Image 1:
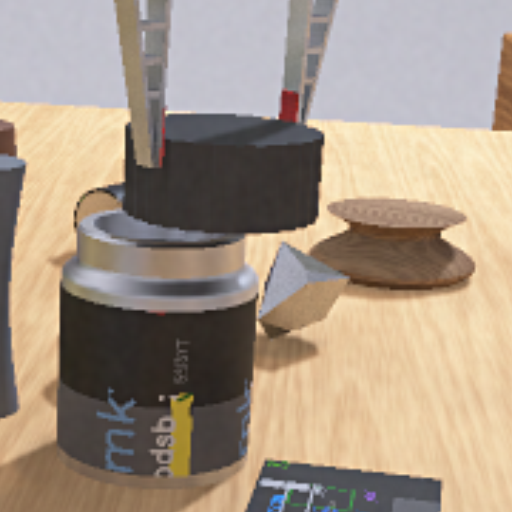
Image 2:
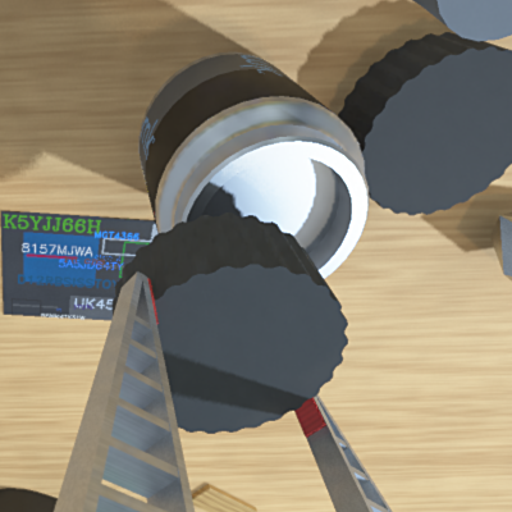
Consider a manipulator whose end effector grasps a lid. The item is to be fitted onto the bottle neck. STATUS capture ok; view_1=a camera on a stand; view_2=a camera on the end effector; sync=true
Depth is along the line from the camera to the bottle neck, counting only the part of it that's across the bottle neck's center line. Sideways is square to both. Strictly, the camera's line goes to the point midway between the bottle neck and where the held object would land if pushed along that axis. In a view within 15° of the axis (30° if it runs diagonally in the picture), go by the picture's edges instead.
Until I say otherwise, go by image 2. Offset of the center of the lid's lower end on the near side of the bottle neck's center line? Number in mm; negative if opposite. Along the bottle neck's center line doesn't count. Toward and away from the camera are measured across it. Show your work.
Image 2: leading end at (210, 303), bottle neck at (272, 231)
Image 1: leading end at (219, 212), bottle neck at (162, 225)
Let g be the gap along the axis, d the offset away from image 2's camera, and s the offset to the right in image 2
s ≈ -22.6 mm
In image 2 it looks 8.6 mm out along the axis: 0.56 g + 0.82 d + 0.11 s = 8.6
In image 1 it looks 4.5 mm out along the axis: 0.98 g + 0.09 d + 0.2 s = 4.5
Solving: g = 8.5 mm, d = 7.7 mm
Answer: -7.7
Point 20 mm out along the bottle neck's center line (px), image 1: (165, 158)
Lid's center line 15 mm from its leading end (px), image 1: (222, 159)
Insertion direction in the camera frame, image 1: [-0.04, 0.95, 0.31]
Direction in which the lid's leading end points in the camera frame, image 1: [-0.04, 0.95, 0.31]
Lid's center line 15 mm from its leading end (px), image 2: (222, 337)
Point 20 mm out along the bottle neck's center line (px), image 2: (296, 271)
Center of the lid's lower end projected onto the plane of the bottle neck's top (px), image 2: (204, 286)
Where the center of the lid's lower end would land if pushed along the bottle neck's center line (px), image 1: (218, 241)
